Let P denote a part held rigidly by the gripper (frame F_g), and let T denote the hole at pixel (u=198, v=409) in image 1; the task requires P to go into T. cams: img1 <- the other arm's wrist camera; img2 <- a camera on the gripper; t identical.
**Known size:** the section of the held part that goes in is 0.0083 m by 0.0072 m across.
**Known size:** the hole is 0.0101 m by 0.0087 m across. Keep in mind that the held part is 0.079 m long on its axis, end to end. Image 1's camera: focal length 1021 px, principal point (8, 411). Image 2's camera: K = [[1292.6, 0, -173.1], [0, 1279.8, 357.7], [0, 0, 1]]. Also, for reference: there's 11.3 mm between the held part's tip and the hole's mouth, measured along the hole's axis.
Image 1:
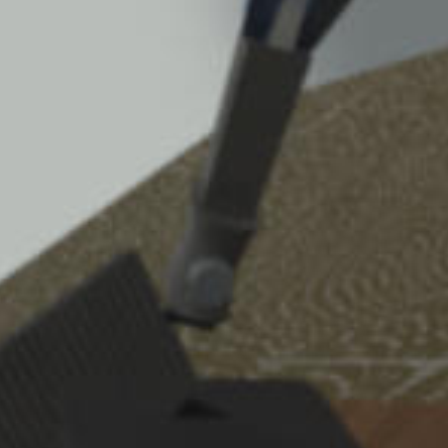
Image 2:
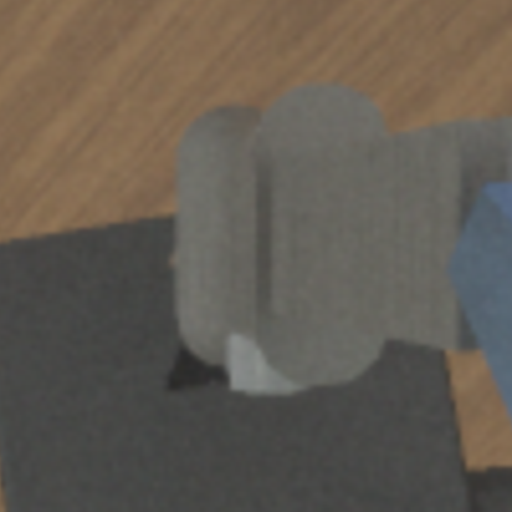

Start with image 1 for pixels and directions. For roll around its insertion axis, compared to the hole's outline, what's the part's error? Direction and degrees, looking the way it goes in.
Clockwise 6°
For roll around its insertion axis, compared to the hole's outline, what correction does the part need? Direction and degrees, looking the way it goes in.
Counterclockwise 6°
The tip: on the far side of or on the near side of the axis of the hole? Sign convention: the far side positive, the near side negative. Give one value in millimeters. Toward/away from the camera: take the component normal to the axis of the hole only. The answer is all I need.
10.0
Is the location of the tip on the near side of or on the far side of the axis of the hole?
far side
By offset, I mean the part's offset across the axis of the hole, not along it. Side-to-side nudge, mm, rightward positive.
2.7 mm
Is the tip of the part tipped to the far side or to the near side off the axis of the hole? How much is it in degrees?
7° to the far side
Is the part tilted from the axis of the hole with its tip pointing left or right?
left
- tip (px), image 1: (187, 320)
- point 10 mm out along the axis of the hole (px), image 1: (202, 349)
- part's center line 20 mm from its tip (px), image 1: (224, 204)
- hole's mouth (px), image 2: (212, 354)
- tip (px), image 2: (210, 237)
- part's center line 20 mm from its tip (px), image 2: (320, 236)
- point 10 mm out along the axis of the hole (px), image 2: (234, 350)
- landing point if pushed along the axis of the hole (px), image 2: (187, 252)
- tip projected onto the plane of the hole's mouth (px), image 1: (183, 385)
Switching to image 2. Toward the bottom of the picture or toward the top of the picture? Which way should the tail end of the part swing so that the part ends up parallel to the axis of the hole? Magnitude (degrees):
7° up
